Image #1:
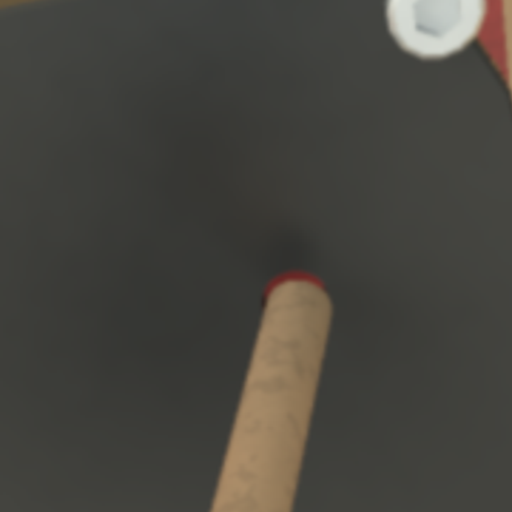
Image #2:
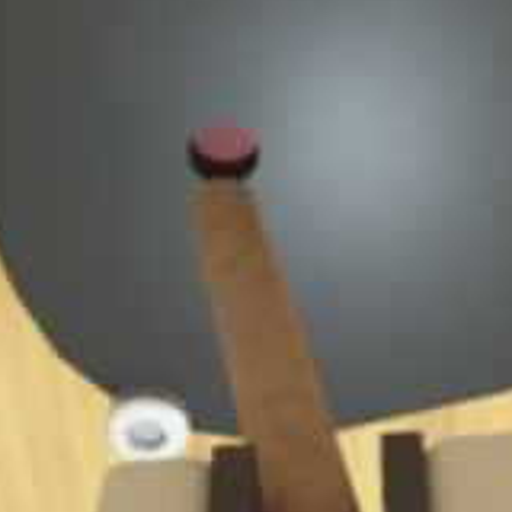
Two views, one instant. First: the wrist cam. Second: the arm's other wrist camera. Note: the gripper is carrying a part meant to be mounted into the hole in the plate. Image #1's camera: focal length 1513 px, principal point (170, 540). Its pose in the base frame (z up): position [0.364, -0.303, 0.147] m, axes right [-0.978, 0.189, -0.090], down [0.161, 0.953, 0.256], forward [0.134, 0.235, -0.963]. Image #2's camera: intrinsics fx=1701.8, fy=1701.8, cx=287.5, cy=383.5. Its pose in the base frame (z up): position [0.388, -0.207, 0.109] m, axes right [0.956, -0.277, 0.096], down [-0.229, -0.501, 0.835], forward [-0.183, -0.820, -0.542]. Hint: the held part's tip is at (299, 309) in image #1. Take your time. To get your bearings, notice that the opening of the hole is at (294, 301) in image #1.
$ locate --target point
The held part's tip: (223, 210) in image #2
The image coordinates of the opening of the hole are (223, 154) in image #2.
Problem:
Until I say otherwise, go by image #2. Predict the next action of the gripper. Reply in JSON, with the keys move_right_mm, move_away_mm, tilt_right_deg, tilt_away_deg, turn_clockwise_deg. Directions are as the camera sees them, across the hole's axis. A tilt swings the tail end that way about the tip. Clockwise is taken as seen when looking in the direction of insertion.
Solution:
{"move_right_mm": -0.3, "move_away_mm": -1.7, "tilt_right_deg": -9, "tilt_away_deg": 7, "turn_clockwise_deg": 0}
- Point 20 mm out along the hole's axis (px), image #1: (311, 446)
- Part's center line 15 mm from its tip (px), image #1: (270, 432)
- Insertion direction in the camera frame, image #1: [0.01, -0.59, 0.81]
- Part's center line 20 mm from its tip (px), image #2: (266, 358)
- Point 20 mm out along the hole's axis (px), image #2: (208, 319)
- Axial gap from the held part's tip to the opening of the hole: 4.5 mm
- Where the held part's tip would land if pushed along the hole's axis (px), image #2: (226, 177)
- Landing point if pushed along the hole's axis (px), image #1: (296, 280)
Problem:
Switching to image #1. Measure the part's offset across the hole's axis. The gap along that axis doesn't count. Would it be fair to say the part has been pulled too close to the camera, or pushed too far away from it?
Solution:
pulled
